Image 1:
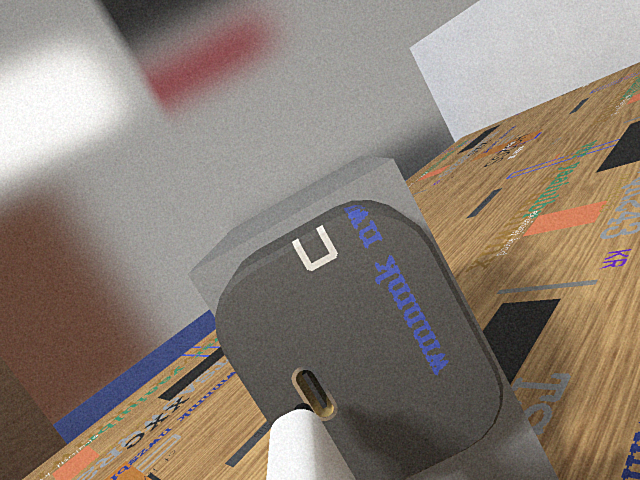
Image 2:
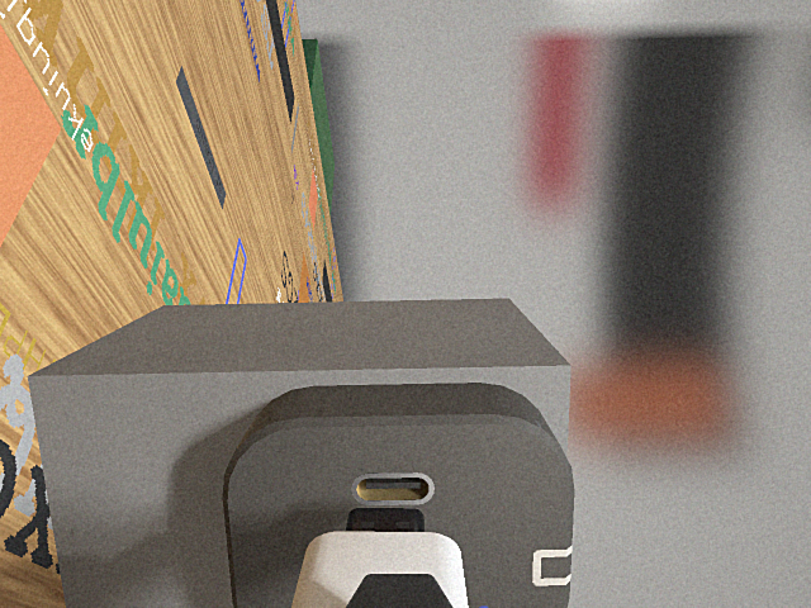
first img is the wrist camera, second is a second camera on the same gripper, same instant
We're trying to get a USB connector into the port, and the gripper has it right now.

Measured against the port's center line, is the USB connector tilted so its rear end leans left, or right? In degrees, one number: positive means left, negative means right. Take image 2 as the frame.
0

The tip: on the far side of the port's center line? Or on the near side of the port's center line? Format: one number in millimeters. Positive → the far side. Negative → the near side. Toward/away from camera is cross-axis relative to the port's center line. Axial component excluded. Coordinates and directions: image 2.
-0.7

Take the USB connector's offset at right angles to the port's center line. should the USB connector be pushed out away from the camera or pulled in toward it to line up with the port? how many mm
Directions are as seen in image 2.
pushed out away from the camera, 0.7 mm

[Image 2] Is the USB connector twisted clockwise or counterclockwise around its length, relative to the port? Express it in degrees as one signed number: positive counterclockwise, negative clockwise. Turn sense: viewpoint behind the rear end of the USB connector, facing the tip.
-1

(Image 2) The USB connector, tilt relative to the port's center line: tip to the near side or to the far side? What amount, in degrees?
near side, 2°

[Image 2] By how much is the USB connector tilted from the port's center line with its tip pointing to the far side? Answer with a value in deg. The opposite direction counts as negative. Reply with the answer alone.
-2
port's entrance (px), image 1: [314, 393]
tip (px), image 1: [312, 426]
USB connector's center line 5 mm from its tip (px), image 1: [314, 449]
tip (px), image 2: [386, 516]
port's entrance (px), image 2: [393, 489]
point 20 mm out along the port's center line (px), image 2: [389, 604]
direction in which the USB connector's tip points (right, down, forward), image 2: [0.01, -0.25, 0.97]
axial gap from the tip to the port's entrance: 7.3 mm
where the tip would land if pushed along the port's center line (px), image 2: [387, 483]
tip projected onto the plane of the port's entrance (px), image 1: [312, 399]

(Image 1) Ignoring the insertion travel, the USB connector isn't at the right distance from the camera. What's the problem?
It's too far from the camera.

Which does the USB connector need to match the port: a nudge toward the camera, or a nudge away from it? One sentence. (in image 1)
It needs a nudge toward the camera.

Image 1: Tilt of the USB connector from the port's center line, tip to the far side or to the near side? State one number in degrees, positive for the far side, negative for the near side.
0
